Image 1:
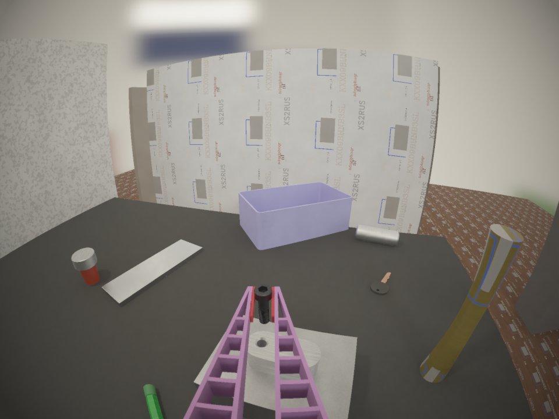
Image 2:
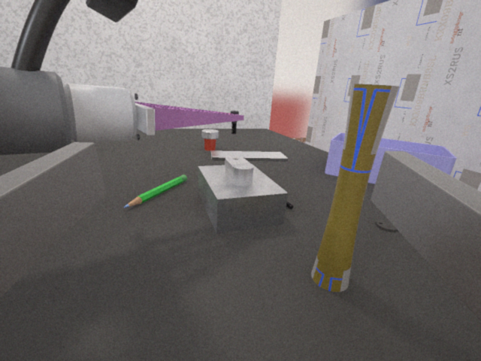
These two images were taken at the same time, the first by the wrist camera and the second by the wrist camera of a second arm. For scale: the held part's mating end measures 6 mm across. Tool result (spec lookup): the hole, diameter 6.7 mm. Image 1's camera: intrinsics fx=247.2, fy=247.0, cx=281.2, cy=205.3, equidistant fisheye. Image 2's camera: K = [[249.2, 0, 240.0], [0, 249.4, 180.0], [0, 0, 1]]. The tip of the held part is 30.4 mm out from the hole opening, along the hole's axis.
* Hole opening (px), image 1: (261, 342)
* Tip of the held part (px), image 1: (264, 320)
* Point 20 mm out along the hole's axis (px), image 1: (260, 323)
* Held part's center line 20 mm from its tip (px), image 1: (263, 295)
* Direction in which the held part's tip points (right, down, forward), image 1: [-0.01, 0.93, 0.38]
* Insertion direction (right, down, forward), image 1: [-0.01, 0.93, 0.36]
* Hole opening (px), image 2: (235, 158)
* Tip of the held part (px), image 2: (233, 133)
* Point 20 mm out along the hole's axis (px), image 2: (236, 142)
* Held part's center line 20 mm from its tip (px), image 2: (234, 115)
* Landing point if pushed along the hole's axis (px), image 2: (232, 159)
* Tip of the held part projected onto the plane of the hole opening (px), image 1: (265, 350)
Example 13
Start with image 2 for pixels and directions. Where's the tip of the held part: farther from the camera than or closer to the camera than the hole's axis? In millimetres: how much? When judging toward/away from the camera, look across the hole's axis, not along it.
Closer, 6.4 mm
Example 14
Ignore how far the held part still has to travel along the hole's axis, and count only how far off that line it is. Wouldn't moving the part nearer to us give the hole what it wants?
No
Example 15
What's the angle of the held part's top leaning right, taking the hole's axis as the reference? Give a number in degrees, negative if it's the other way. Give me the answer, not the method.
-0.8
